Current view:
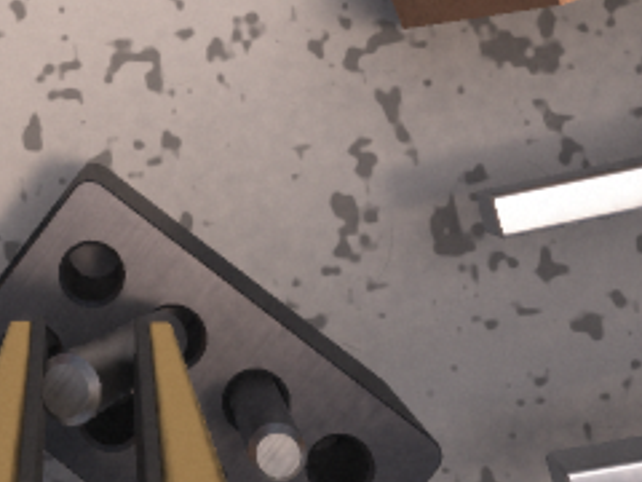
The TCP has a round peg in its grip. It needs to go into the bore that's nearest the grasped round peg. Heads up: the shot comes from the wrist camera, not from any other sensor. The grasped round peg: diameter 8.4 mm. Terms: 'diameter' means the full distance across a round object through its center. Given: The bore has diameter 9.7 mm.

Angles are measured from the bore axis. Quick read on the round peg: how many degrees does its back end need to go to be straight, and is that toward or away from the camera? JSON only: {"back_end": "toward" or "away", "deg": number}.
{"back_end": "away", "deg": 9}
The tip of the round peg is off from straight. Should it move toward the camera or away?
toward
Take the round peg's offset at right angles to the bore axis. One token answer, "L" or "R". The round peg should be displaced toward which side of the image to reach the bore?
R
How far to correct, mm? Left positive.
-1.7 mm
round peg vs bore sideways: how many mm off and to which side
1.7 mm, left
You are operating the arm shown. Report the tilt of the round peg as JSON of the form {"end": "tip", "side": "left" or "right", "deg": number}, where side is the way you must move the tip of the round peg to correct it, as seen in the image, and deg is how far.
{"end": "tip", "side": "left", "deg": 17}
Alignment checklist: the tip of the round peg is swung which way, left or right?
right
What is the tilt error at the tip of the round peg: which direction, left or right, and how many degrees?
Right, 17°
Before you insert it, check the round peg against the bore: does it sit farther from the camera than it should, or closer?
Closer
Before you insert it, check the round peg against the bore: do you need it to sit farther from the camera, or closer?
Farther
